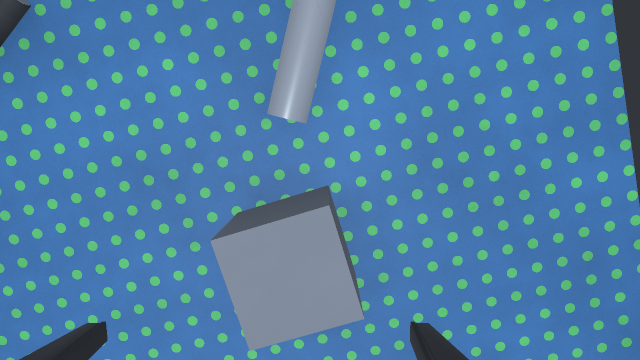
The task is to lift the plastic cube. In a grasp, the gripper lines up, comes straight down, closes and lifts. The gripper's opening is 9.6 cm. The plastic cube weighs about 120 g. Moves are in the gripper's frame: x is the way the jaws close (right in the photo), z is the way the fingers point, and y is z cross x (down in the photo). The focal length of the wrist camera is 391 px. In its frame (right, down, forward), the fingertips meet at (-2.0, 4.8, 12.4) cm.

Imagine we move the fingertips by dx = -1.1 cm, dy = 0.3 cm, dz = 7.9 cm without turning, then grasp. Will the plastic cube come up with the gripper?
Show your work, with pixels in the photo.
Open fingertips: (171, 256) and (356, 256)
Their height above the table: 1.0 cm
Way in: clear.
The fingers overlap it by 4.1 cm from their tips.
Width at the pads: 5.2 cm
Once gripped, the pads press on it about 10° from head-on.
Weight: about 120 g
Center of mass: (293, 259), 0.4 cm horizontally from the middle of where it's gripped
The pads can hold that.
Answer: Yes
